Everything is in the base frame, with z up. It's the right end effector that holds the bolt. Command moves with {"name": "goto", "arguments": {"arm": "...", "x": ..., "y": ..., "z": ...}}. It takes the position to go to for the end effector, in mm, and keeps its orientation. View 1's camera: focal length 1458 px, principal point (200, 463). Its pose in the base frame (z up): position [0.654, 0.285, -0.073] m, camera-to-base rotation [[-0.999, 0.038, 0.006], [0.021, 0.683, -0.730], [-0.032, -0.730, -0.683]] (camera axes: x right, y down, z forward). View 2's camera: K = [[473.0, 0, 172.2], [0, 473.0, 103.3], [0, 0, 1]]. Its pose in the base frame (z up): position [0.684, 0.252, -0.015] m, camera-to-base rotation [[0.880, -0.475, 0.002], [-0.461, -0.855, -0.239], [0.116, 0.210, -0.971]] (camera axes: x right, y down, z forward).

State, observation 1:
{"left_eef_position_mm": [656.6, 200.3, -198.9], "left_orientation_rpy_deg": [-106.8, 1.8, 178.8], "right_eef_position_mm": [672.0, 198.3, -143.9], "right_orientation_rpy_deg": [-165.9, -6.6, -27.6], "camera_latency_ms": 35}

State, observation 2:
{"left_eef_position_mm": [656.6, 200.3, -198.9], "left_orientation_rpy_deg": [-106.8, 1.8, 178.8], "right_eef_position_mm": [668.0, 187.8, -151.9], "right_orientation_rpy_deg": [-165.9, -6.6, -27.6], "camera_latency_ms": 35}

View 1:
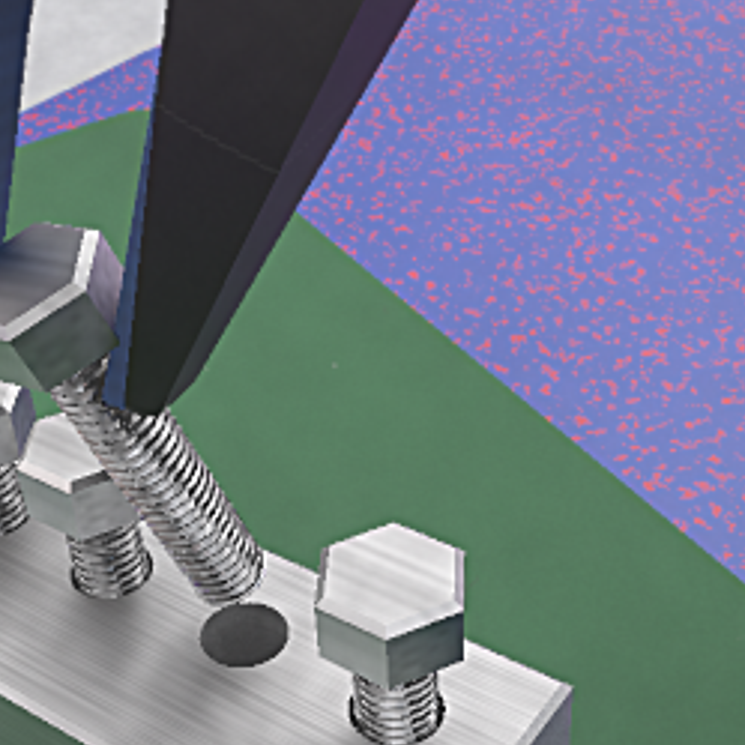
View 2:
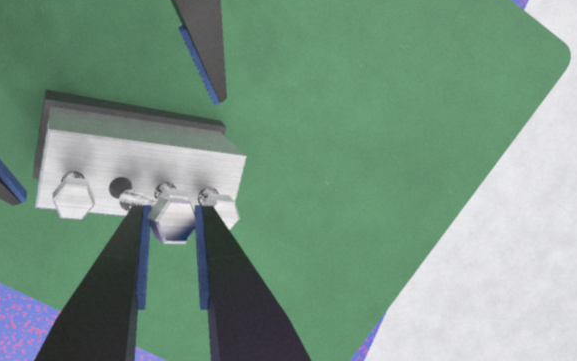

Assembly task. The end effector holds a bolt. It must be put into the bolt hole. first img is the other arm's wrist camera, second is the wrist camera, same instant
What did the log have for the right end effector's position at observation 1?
[672.0, 198.3, -143.9]

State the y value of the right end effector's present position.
187.8
